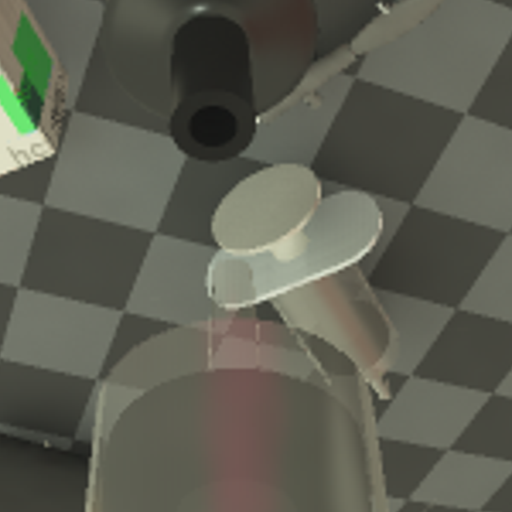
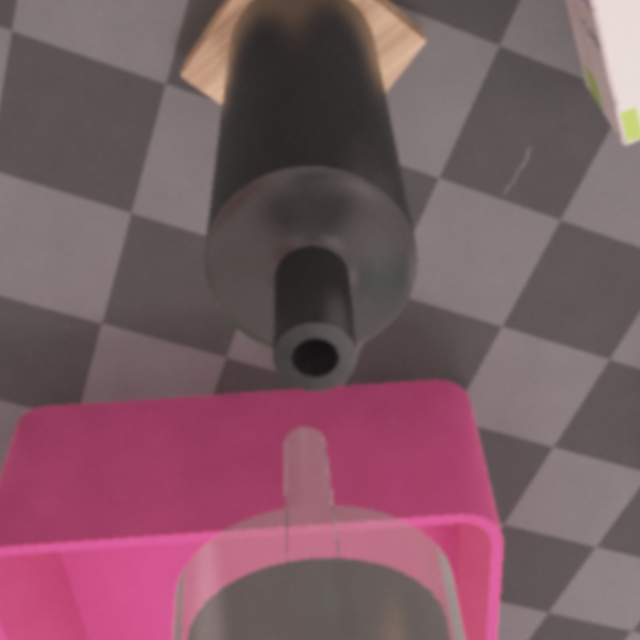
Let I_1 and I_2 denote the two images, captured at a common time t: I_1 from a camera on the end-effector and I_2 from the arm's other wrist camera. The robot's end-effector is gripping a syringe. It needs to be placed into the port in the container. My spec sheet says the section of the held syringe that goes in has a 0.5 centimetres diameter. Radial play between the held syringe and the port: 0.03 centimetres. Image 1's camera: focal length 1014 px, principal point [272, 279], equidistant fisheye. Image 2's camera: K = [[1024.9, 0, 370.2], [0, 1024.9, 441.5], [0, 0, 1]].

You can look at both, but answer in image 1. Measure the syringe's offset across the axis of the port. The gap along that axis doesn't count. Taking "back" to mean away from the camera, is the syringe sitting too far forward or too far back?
too far back
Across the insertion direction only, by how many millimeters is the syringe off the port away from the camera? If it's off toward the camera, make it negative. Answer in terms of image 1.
+4 mm
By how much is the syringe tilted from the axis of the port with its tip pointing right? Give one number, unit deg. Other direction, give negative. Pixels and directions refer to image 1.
1.7
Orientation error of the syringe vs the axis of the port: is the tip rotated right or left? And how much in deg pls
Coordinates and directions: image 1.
Right, 1.7°
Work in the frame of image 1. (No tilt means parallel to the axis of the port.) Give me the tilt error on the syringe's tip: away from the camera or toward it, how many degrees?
Away from the camera, 3.3°
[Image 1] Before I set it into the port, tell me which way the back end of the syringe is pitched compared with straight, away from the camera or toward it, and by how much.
Toward the camera by 3.3°
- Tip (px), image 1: [232, 274]
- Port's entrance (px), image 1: [213, 126]
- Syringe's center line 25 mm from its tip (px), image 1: [235, 464]
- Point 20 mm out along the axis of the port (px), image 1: [217, 239]
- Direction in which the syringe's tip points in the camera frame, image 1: [-0.04, -0.63, 0.77]
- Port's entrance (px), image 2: [315, 358]
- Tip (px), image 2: [304, 442]
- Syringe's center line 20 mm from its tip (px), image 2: [315, 599]
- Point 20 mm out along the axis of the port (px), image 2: [319, 468]
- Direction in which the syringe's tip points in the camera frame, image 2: [-0.09, -0.68, 0.73]
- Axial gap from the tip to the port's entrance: 21 mm
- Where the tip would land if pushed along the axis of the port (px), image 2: [302, 329]
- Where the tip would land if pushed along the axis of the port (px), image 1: [226, 155]
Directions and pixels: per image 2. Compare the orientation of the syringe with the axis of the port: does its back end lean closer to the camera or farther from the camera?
Farther
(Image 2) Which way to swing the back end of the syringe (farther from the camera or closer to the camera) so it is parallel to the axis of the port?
Closer
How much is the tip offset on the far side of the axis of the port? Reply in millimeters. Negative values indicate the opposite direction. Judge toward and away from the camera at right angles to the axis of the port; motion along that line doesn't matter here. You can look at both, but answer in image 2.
-4
